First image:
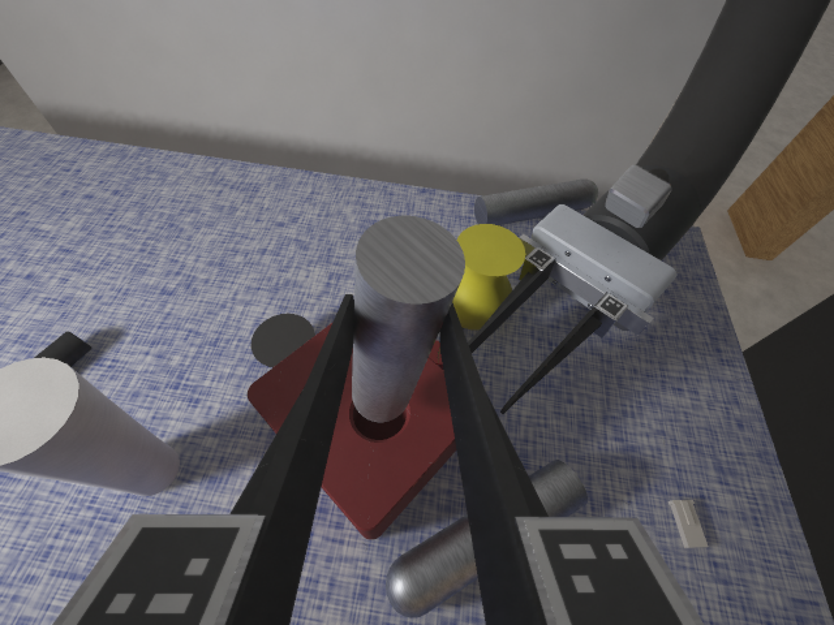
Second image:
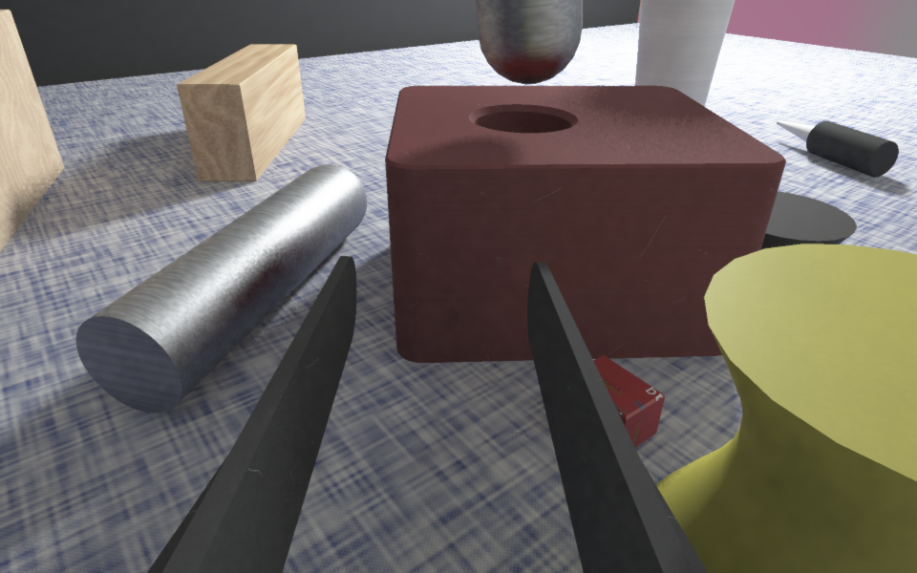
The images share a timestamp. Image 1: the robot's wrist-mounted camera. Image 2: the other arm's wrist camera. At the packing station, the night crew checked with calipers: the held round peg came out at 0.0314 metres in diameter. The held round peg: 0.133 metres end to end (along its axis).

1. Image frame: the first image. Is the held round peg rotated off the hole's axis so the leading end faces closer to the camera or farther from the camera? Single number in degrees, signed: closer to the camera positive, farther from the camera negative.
-4
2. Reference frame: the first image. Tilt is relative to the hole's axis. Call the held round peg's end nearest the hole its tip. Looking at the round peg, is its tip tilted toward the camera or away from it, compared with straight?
away
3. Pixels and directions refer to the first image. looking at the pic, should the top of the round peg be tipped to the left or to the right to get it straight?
left
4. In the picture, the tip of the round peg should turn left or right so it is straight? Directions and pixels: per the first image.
right
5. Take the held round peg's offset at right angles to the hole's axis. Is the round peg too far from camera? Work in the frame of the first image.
Yes
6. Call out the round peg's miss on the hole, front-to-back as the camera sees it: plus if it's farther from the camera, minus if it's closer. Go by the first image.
+2.4 mm
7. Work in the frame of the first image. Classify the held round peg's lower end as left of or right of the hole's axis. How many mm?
right, 0.2 mm
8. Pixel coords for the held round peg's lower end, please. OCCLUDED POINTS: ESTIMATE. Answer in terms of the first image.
[379, 400]
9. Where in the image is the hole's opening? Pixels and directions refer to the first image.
[379, 411]
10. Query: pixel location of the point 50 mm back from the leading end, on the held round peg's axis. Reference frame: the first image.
[386, 367]
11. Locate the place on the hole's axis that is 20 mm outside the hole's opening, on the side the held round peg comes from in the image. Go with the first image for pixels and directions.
[378, 399]
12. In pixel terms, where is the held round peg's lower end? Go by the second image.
[531, 81]
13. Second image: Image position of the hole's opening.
[523, 117]
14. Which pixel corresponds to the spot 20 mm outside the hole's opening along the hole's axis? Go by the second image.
[526, 53]
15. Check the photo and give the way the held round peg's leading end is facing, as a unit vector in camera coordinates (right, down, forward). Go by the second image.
[0.09, 0.84, 0.53]
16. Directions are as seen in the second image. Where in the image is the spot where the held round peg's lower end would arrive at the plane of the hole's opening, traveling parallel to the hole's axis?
[529, 118]
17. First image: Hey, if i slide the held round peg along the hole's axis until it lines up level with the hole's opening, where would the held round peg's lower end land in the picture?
[379, 407]
